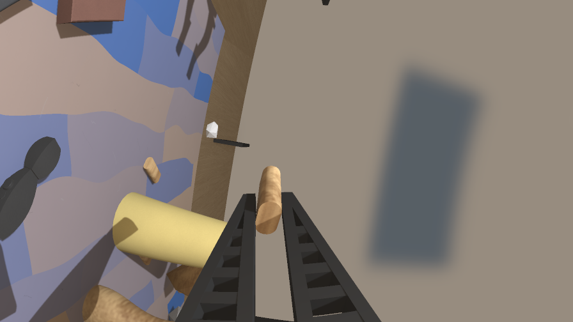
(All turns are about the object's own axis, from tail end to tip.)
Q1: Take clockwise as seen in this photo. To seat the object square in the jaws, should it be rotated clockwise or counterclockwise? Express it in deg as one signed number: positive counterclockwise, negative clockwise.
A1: 16
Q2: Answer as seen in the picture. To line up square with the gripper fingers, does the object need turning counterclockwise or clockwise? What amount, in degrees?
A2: Counterclockwise, 16°
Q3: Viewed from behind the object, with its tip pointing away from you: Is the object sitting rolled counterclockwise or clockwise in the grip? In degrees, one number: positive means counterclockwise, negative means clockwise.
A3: -16
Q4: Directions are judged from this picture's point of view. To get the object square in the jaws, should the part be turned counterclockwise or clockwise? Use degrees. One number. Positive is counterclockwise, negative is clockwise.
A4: 16
